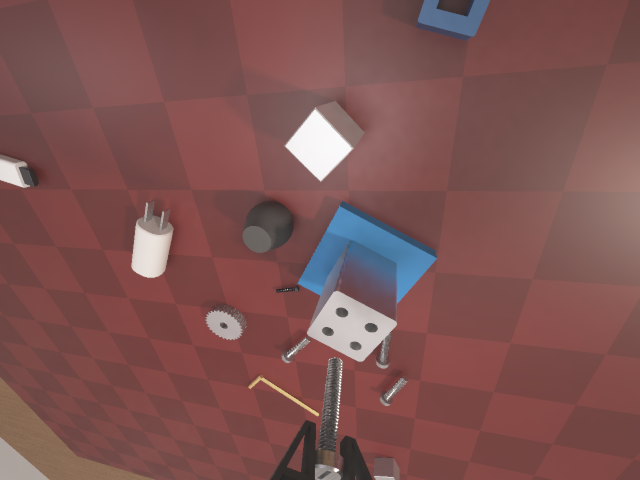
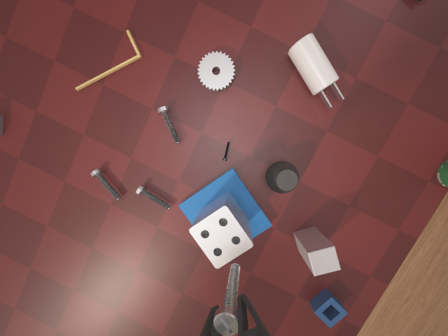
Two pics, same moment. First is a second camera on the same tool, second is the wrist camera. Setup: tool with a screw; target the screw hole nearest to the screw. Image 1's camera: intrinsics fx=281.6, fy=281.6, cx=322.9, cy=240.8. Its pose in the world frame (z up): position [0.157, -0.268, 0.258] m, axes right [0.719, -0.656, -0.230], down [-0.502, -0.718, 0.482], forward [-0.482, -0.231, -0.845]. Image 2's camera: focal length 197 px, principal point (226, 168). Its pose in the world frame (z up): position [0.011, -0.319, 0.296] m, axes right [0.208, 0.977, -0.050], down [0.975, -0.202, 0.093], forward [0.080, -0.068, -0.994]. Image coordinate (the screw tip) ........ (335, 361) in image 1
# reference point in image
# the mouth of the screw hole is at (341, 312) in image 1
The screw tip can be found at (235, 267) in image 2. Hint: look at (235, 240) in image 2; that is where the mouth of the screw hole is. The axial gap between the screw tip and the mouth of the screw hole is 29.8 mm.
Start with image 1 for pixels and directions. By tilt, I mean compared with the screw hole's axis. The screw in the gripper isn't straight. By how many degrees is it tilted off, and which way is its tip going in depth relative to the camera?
2.2°, tip toward the camera
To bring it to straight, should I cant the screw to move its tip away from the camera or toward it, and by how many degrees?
Tip away from the camera, 2.2°
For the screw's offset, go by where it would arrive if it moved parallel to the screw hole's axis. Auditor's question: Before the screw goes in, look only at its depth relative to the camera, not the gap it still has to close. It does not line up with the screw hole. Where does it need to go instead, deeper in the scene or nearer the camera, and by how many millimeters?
Deeper in the scene, 2 mm
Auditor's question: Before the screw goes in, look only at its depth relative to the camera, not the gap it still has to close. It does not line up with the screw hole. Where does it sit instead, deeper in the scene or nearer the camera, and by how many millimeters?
Nearer the camera, 2 mm
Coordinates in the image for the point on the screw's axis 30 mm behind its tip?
(327, 444)
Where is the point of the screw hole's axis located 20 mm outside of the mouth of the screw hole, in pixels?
(333, 343)
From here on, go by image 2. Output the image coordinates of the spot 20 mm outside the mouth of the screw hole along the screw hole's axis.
(235, 254)
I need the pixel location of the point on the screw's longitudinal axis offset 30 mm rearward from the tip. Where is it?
(228, 309)
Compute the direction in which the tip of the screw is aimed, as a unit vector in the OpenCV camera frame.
[0.15, -0.15, 0.98]
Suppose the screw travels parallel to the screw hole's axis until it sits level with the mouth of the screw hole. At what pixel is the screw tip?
(235, 244)
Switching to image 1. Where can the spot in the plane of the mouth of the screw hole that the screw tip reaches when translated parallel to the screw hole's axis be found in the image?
(347, 311)
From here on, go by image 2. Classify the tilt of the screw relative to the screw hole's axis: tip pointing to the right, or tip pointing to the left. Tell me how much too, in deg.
right, 5.6°
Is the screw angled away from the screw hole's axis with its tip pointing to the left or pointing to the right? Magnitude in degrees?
right, 5.6°
